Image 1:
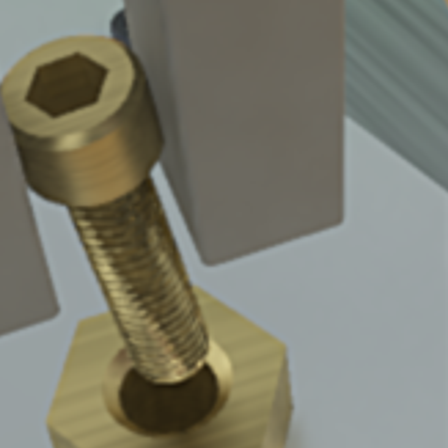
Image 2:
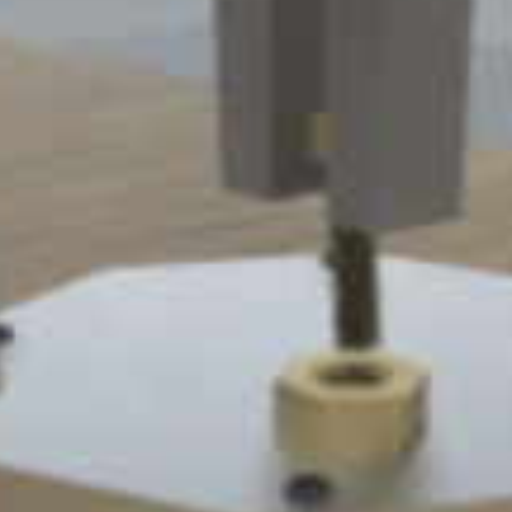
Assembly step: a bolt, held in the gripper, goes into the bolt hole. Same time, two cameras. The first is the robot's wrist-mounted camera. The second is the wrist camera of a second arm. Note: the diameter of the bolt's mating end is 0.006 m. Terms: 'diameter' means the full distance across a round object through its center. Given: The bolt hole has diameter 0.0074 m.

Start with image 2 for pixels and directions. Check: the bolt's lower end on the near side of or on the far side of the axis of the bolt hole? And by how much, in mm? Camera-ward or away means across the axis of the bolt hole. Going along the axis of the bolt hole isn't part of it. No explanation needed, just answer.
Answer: near side, 0.6 mm
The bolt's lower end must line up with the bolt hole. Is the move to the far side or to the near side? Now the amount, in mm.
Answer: far side, 0.6 mm
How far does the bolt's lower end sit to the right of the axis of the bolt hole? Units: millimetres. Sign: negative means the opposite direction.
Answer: +0.5
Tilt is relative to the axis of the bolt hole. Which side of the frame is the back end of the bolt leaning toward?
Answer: Left
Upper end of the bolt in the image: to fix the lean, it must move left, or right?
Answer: right
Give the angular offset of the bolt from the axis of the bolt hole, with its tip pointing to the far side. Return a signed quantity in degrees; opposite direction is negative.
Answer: -5
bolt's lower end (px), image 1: (171, 349)
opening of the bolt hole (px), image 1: (167, 382)
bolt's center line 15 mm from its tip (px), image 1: (120, 221)
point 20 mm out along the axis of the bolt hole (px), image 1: (131, 203)
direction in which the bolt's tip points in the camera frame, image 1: [0.17, 0.63, 0.75]
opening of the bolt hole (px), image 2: (352, 374)
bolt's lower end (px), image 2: (358, 346)
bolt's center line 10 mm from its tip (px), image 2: (354, 261)
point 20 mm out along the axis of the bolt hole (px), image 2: (356, 207)
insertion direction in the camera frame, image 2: [-0.04, 0.98, 0.22]
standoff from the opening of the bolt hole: 3.6 mm
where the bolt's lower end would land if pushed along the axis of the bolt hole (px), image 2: (357, 375)
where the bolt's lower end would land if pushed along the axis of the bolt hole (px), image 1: (177, 378)
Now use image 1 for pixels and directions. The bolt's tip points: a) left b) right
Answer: b
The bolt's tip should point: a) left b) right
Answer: a
